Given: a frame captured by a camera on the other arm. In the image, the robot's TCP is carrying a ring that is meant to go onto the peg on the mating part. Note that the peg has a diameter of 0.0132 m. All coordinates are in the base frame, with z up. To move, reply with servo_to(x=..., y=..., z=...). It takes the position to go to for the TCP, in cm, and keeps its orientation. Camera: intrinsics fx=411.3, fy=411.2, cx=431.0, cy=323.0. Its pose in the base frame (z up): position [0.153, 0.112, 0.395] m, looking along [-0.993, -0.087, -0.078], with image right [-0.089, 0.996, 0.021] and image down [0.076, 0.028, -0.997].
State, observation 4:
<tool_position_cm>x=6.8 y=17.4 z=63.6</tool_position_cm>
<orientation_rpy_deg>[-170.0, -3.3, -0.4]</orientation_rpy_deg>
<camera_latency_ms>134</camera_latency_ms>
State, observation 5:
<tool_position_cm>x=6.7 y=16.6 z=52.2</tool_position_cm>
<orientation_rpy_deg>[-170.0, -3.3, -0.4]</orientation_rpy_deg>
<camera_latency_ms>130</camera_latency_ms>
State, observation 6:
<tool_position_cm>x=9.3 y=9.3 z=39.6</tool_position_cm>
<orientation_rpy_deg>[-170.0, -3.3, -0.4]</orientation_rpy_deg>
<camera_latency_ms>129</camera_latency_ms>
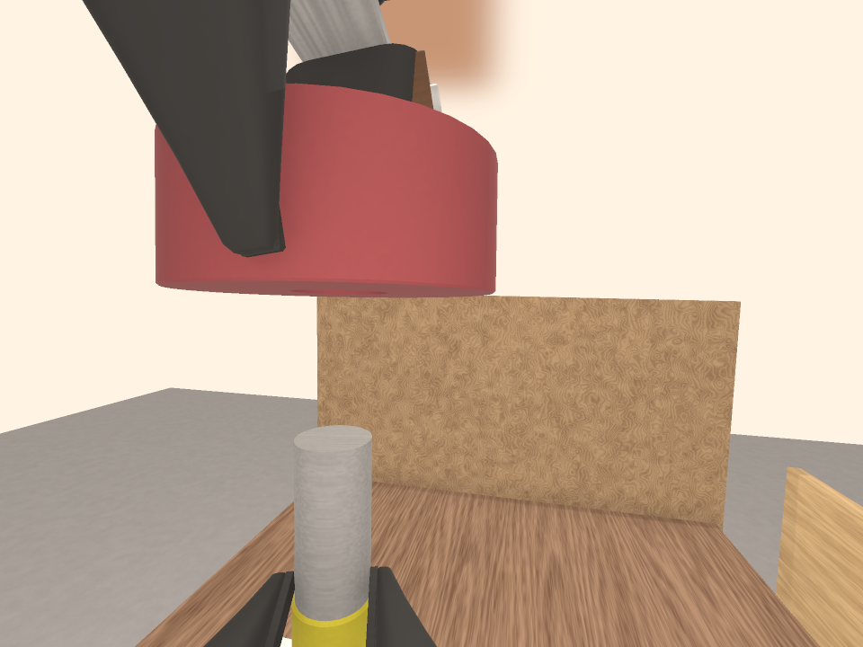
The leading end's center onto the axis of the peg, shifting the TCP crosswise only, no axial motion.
servo_to(x=8.5, y=8.9, z=39.6)

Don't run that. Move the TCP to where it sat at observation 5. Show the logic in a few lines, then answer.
Now at x=9.3 y=9.3 z=39.6
Move by x=-2.6 y=7.3 z=12.6
x: 9.3 - 2.6 = 6.7
y: 9.3 + 7.3 = 16.6
z: 39.6 + 12.6 = 52.2
=> servo_to(x=6.7, y=16.6, z=52.2)
